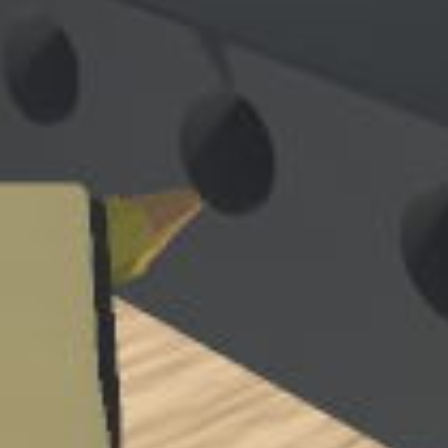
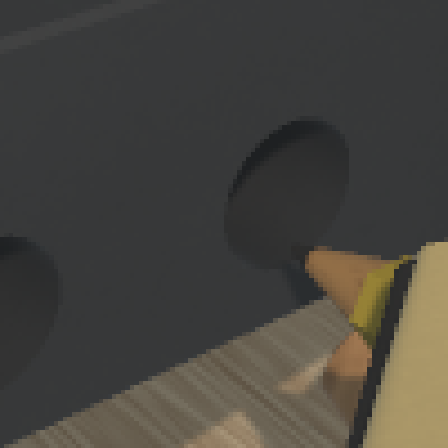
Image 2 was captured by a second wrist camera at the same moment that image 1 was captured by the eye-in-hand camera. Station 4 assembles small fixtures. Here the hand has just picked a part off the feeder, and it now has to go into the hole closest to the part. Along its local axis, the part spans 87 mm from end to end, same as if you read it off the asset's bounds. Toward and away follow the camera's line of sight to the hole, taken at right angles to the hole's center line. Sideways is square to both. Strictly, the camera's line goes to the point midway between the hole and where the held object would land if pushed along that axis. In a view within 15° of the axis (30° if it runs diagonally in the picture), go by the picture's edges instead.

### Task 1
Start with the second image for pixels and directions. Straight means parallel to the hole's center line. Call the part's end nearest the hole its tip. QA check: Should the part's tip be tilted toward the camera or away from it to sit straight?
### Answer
The tip should be tilted 5° toward the camera.
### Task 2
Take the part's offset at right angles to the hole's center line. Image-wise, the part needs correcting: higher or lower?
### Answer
Higher
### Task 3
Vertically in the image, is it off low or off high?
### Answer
Low
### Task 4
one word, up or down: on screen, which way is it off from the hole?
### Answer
down
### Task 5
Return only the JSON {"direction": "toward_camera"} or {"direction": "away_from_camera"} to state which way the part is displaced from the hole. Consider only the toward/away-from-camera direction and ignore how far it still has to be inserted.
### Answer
{"direction": "toward_camera"}
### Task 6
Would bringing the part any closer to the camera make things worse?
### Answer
Yes
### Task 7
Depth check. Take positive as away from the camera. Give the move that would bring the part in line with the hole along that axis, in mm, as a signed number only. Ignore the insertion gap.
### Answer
+4
